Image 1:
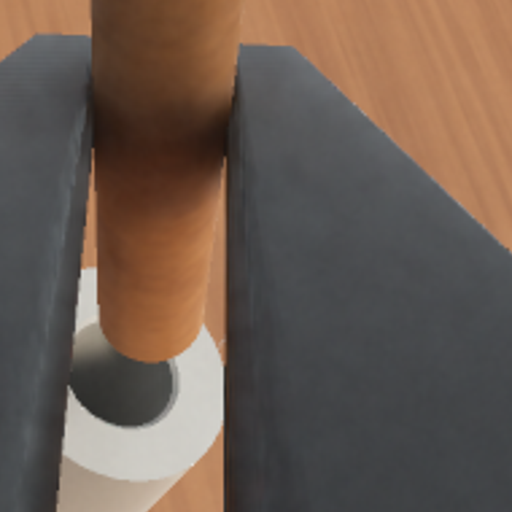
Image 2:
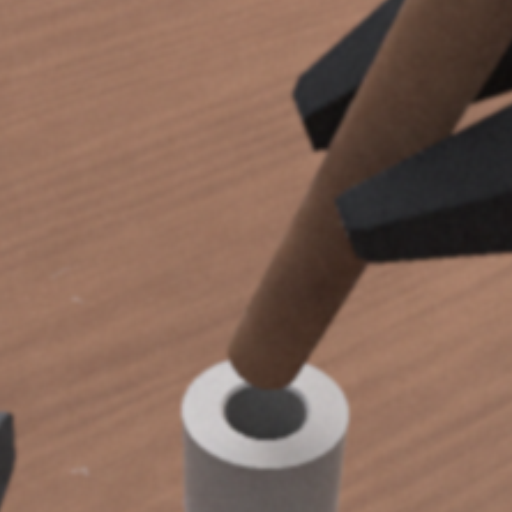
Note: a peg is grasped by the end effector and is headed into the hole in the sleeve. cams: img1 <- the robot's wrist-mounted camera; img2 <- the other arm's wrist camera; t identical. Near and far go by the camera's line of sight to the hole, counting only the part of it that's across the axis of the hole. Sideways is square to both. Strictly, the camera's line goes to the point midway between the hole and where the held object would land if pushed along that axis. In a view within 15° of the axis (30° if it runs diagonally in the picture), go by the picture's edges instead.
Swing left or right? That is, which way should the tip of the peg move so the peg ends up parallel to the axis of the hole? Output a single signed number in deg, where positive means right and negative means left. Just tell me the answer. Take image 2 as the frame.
16.3
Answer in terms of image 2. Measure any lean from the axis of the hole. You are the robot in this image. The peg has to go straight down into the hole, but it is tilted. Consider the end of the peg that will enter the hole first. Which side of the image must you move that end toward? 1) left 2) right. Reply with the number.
2
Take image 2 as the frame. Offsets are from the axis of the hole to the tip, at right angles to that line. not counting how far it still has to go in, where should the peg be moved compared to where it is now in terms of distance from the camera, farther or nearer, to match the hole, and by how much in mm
farther, 1.2 mm
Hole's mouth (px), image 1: [121, 370]
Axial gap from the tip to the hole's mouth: 9.3 mm
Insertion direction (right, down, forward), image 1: [-0.36, 0.57, 0.74]
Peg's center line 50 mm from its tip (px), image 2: [453, 28]
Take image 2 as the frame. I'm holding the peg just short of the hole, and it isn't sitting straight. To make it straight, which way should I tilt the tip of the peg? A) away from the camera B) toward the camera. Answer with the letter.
B
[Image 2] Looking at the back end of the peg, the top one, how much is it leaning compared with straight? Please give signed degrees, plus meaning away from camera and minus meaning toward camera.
-15.9°
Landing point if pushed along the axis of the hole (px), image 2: [261, 415]
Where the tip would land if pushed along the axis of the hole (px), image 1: [111, 359]
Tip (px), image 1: [150, 311]
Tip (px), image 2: [264, 356]
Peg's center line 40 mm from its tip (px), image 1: [162, 84]
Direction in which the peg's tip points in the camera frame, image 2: [-0.28, 0.47, 0.84]
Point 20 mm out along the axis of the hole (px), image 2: [271, 275]
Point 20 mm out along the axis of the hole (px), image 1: [212, 261]
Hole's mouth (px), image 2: [265, 409]
